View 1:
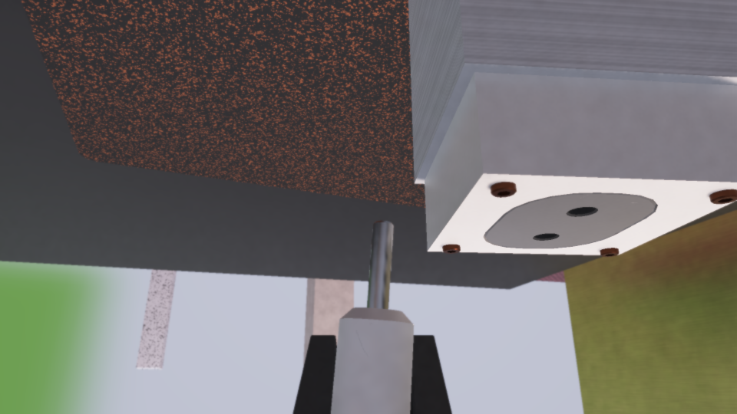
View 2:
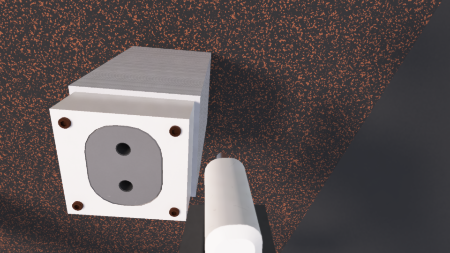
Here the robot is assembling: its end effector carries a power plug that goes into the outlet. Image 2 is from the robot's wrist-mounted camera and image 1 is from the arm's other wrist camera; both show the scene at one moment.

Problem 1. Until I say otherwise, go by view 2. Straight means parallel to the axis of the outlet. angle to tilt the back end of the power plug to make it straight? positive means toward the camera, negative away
-4°

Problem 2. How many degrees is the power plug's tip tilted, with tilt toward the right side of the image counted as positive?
-3°

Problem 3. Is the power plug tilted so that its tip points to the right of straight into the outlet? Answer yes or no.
no

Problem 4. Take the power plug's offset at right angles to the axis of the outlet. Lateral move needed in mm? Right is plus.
-41.1 mm

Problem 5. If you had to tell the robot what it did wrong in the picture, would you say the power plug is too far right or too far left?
I'd say it's too far right.

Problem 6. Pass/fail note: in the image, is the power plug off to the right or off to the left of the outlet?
Off to the right

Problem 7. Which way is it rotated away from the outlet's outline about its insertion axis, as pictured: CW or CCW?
CCW
